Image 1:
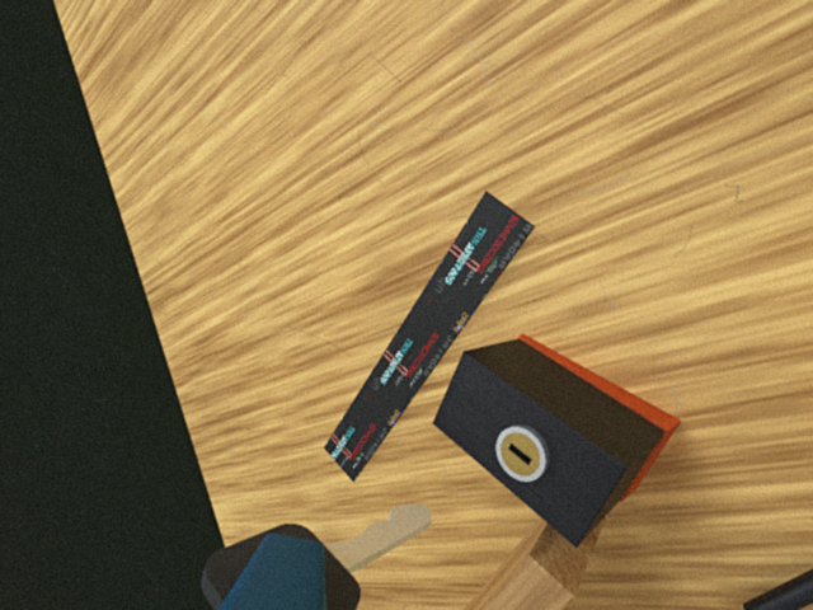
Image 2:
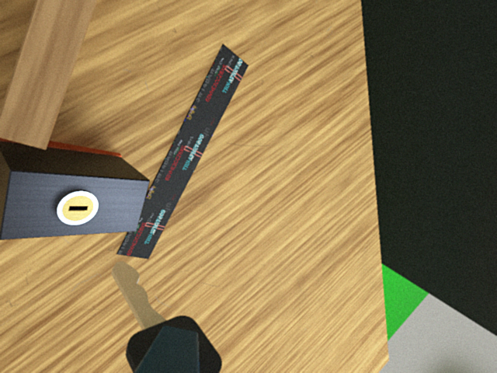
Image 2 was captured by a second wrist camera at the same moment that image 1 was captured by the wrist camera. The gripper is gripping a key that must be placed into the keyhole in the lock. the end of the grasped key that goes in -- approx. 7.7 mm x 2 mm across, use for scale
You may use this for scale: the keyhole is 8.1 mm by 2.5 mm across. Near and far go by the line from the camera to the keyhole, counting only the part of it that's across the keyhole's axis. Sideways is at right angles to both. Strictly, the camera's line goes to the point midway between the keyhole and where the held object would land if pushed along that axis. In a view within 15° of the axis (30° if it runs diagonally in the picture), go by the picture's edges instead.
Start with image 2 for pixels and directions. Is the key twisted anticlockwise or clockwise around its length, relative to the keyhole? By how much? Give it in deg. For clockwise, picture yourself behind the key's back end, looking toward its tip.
Anticlockwise, 6°
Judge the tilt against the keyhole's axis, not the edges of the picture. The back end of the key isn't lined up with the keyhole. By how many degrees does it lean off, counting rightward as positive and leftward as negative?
-4°
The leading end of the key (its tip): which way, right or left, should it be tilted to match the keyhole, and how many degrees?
Left, 4°
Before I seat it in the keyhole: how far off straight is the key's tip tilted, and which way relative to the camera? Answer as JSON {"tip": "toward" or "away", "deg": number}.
{"tip": "toward", "deg": 4}
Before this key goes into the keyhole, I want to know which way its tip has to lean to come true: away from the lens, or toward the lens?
Away from the lens
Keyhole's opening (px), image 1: (519, 454)
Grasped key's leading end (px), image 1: (425, 510)
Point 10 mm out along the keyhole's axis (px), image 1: (503, 463)
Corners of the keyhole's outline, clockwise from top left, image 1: (511, 442), (532, 459), (528, 465), (508, 448)
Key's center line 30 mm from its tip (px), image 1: (333, 558)
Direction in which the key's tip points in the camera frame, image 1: [0.62, 0.02, 0.78]
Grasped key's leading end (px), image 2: (119, 263)
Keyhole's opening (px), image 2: (78, 208)
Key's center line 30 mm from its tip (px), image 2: (156, 325)
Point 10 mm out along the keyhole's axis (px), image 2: (85, 218)
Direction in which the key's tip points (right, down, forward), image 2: [-0.64, -0.47, 0.61]
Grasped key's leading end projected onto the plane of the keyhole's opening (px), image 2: (78, 208)
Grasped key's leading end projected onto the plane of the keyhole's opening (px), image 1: (520, 453)
